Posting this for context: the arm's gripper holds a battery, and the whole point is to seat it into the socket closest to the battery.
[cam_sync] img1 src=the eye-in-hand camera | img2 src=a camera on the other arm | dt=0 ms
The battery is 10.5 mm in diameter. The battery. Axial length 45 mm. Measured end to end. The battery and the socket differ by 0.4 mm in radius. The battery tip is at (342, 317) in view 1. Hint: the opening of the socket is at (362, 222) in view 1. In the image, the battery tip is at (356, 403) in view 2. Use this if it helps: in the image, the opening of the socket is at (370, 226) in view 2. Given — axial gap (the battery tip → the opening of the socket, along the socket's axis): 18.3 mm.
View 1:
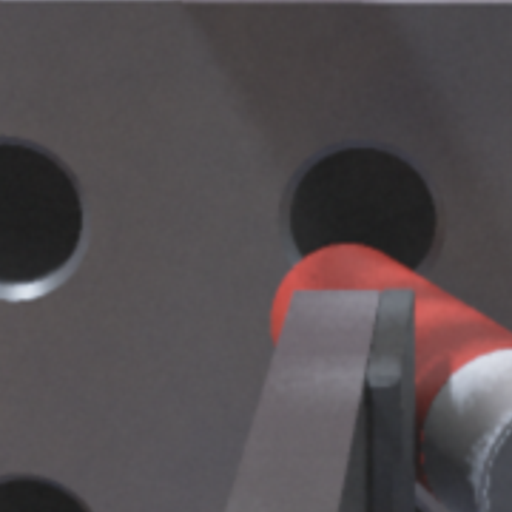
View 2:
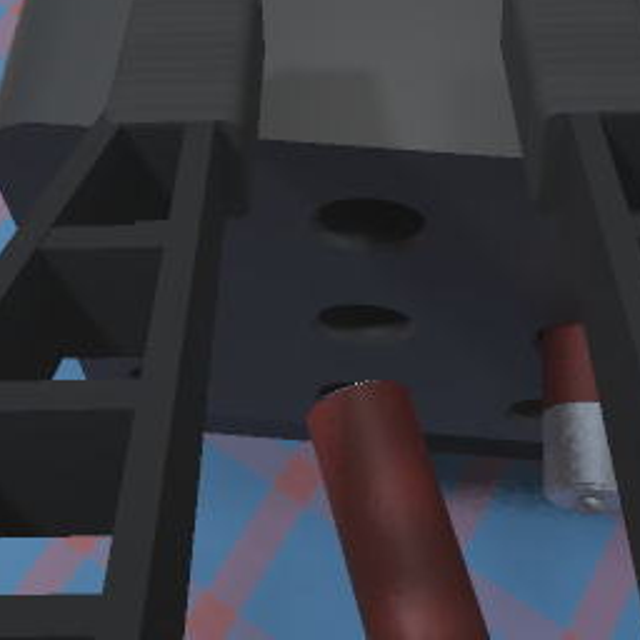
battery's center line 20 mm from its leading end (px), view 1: (431, 382)
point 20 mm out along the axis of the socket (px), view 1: (342, 293)
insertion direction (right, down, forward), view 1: [0.03, -0.30, 0.95]
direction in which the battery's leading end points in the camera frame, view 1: [-0.32, -0.21, 0.92]
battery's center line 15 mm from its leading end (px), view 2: (402, 554)
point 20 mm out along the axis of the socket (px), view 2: (357, 413)
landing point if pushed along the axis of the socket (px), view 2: (368, 236)
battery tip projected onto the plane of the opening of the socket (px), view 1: (360, 250)
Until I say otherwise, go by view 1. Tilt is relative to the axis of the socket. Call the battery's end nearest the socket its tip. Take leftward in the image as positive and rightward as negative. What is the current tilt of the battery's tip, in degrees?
18°
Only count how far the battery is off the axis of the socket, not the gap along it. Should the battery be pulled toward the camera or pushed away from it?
pulled
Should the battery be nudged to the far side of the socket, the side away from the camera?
No
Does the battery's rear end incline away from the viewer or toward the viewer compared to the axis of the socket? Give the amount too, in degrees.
10 degrees toward
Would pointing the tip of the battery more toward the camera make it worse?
No
